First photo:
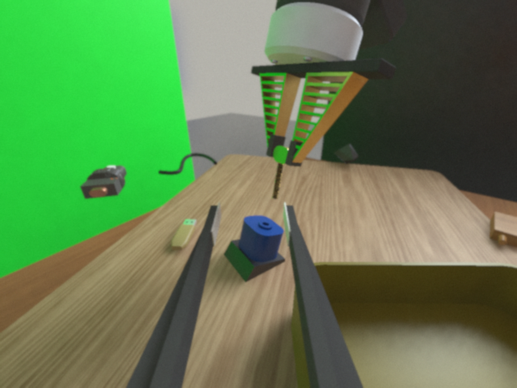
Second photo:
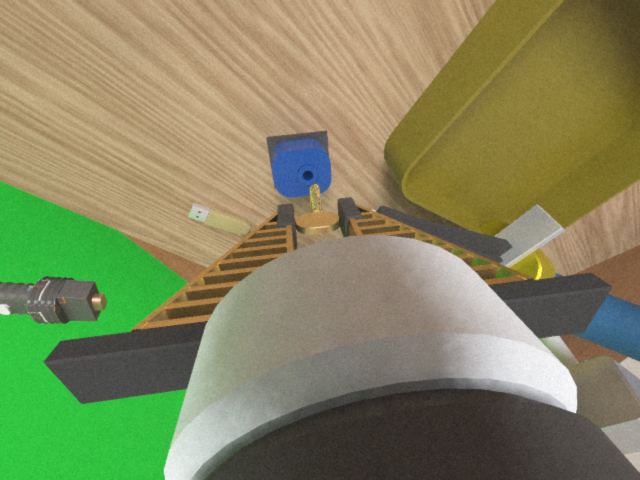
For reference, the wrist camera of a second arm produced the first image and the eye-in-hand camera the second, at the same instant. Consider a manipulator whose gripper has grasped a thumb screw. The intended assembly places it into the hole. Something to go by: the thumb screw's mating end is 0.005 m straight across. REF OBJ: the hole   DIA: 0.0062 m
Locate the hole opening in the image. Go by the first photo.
[265, 223]
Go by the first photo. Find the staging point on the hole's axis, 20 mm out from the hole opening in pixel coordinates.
[270, 202]
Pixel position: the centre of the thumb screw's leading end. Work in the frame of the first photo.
[274, 198]
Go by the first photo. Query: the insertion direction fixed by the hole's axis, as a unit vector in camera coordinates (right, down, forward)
[-0.21, 0.92, 0.32]
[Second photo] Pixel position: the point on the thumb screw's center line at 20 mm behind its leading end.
[316, 205]
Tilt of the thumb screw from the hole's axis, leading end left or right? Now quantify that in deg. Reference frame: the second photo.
4 deg right
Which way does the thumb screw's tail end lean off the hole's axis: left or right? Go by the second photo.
left
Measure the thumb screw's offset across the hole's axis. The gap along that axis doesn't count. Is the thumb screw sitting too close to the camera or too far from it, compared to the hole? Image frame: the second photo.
Too close
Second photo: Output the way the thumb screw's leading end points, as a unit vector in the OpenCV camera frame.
[-0.05, -0.55, 0.83]
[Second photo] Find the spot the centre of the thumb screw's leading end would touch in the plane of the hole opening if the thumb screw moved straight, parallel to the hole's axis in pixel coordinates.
[310, 173]
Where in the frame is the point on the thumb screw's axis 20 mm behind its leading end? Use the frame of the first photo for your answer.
[278, 174]
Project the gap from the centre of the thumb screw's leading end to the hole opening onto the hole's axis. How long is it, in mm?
24.4 mm
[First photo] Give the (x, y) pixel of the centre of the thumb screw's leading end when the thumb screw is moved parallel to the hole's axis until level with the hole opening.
[268, 224]
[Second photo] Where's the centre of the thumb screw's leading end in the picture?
[314, 188]
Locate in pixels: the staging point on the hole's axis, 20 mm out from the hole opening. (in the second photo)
[311, 188]
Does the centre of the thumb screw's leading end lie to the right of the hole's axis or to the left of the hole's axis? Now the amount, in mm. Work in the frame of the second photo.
1.8 mm right
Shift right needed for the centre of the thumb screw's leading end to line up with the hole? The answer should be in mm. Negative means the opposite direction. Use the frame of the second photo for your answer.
-1.8
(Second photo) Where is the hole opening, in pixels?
[308, 175]
